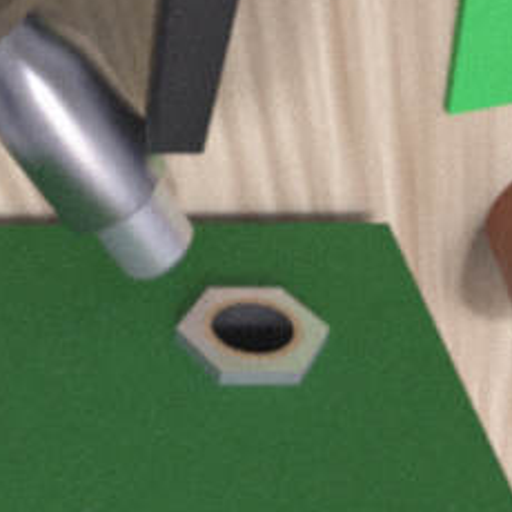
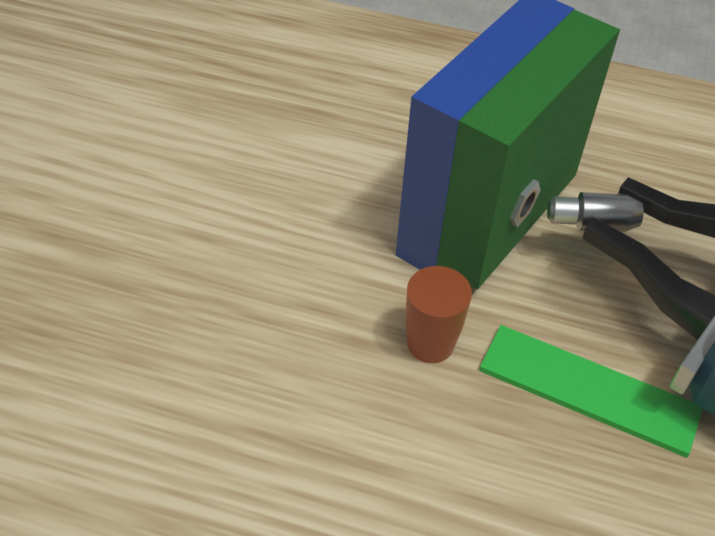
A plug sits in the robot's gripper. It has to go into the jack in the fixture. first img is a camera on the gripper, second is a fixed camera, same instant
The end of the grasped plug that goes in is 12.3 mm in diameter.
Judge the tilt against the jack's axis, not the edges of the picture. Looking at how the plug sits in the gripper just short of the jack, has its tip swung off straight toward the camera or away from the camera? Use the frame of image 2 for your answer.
Its tip has swung 24.0° toward the camera.

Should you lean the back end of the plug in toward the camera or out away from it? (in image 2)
toward

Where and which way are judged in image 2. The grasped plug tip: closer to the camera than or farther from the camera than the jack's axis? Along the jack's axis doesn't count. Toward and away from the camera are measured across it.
Farther

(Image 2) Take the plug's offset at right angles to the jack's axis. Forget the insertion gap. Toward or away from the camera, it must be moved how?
Toward the camera

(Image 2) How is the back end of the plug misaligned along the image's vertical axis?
Tilted up

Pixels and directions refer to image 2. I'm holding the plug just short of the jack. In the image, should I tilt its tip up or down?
Up

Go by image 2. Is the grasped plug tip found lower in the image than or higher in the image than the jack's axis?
Higher

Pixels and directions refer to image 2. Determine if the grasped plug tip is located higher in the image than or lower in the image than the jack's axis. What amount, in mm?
2.4 mm higher
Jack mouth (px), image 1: (252, 327)
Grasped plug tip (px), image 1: (163, 257)
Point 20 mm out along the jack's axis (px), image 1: (275, 208)
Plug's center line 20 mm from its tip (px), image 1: (91, 158)
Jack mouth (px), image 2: (527, 204)
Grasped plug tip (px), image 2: (548, 209)
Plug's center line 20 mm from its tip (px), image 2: (593, 211)
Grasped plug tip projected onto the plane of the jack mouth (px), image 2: (538, 204)
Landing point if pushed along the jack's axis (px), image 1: (160, 286)

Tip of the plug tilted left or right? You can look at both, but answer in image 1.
Right

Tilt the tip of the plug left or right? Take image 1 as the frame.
Left
